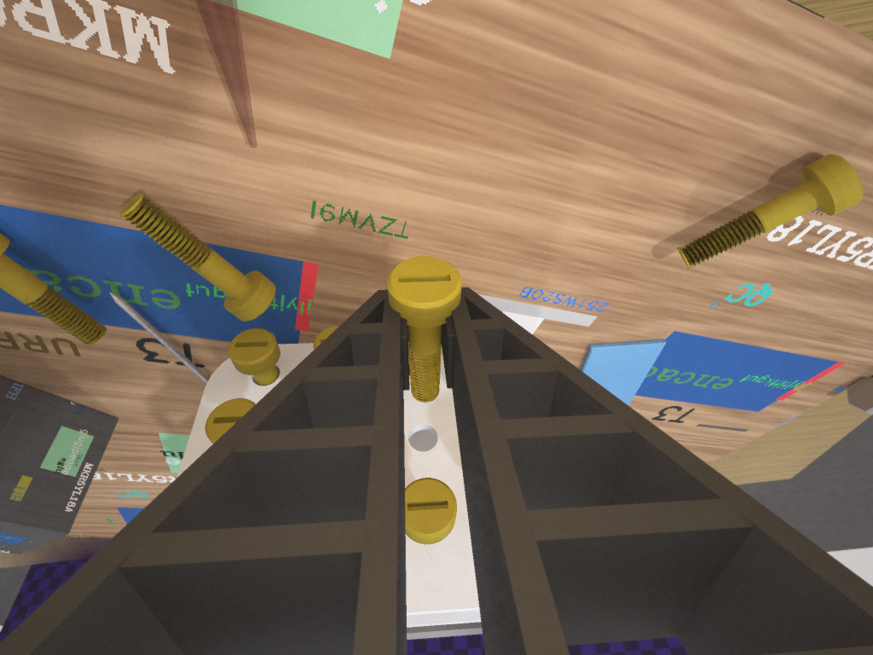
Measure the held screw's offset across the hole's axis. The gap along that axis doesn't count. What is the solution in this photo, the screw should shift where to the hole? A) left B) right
A

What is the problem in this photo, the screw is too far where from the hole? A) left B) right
B
